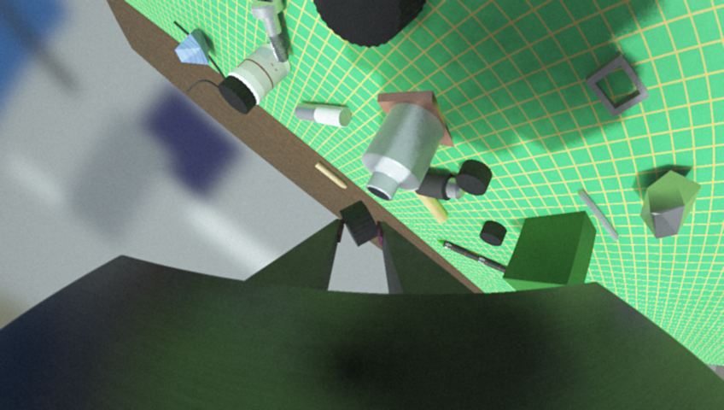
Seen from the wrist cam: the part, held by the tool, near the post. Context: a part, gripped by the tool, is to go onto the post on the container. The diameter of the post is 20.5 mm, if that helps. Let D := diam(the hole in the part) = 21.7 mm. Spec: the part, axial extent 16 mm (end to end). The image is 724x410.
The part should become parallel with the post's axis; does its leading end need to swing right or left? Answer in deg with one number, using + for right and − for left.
-33
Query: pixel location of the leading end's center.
(369, 217)
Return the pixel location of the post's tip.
(378, 193)
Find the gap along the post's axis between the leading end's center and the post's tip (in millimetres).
17.5 mm
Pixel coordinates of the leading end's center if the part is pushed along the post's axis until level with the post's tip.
(381, 195)
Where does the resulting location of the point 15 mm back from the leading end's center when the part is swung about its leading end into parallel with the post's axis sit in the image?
(358, 237)
